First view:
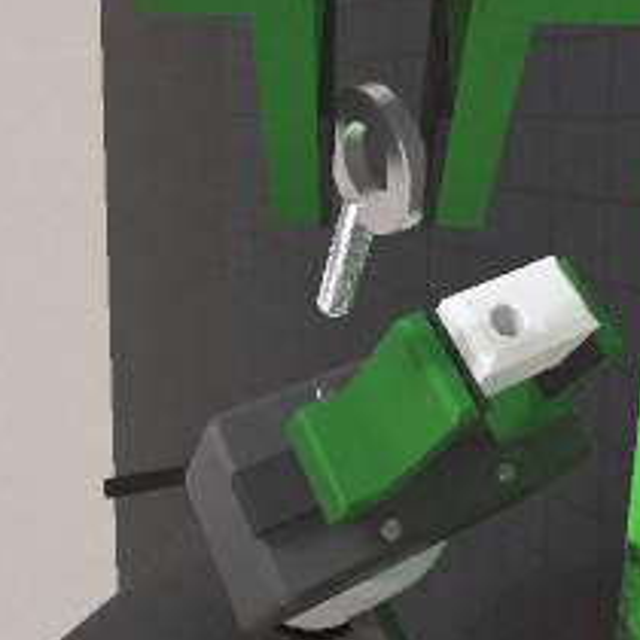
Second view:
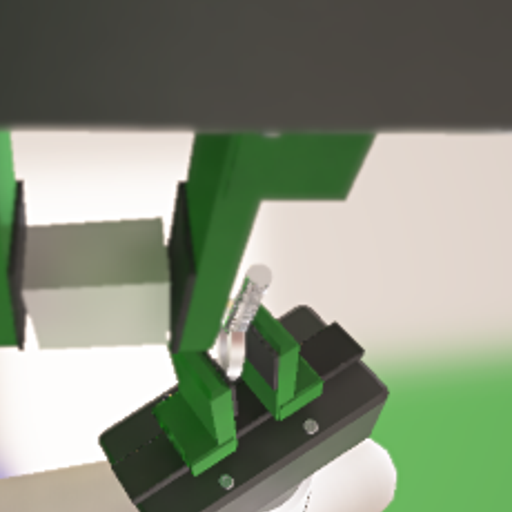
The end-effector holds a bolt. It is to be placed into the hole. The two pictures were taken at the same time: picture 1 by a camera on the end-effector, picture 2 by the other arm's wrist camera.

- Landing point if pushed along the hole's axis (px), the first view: (331, 310)
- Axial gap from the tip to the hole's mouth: 2.9 mm
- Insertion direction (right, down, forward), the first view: [-0.16, 0.53, 0.83]
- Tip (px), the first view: (334, 303)
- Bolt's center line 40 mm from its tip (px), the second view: (227, 344)
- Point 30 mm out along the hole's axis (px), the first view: (575, 240)
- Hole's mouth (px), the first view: (508, 319)
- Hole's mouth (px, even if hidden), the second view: (125, 324)
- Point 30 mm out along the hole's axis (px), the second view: (130, 392)
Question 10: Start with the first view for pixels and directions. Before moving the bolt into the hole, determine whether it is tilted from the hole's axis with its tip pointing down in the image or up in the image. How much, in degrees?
Down, 11°
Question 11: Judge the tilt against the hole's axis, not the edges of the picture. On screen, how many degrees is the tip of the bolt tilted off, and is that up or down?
11°, down
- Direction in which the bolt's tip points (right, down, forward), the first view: [-0.15, 0.68, 0.72]
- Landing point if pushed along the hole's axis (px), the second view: (261, 265)
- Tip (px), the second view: (259, 274)
